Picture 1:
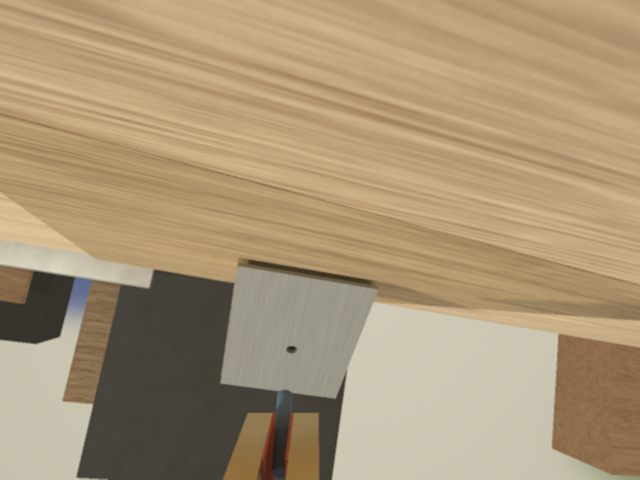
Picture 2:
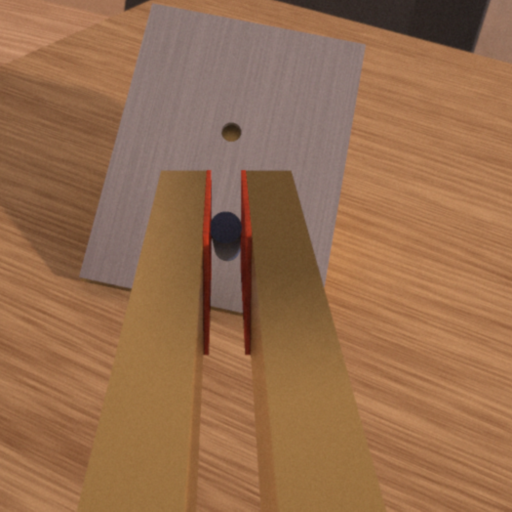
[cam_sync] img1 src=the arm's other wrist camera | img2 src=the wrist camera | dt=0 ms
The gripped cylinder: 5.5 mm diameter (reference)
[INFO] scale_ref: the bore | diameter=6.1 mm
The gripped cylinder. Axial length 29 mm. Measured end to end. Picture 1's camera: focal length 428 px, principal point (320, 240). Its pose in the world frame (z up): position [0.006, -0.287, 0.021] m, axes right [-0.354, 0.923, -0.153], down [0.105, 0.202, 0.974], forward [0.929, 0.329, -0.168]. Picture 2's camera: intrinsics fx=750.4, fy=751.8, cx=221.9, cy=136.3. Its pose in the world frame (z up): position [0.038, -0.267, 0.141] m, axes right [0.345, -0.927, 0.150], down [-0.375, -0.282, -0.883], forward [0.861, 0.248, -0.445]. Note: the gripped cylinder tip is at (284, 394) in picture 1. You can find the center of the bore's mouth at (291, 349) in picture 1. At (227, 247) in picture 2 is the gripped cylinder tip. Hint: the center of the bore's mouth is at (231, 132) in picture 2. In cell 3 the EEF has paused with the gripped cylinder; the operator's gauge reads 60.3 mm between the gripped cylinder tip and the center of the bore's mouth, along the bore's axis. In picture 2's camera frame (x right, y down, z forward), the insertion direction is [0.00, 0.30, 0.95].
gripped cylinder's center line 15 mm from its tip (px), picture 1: (282, 431)
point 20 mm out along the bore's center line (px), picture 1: (289, 380)
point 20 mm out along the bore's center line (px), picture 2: (232, 109)
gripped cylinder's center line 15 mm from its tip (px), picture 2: (226, 238)
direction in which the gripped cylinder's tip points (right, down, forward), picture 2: [0.02, 0.26, 0.96]
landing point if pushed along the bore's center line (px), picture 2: (226, 281)
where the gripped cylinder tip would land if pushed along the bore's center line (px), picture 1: (292, 287)

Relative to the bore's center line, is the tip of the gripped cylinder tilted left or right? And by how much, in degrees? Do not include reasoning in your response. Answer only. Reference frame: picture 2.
1 degree right

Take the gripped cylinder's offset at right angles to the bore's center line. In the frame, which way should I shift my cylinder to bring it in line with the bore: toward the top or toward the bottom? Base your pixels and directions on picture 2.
top

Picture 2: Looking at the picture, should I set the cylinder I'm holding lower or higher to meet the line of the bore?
higher

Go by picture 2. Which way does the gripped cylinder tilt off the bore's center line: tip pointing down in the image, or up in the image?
up

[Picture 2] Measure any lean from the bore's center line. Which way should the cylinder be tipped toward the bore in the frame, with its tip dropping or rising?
dropping

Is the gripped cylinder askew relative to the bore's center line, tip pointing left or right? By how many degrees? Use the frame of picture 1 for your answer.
1 degree left

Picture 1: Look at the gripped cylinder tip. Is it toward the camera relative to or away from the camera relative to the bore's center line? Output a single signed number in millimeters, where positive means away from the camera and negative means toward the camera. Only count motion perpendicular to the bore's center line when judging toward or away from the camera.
-45

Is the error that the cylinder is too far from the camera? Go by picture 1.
No
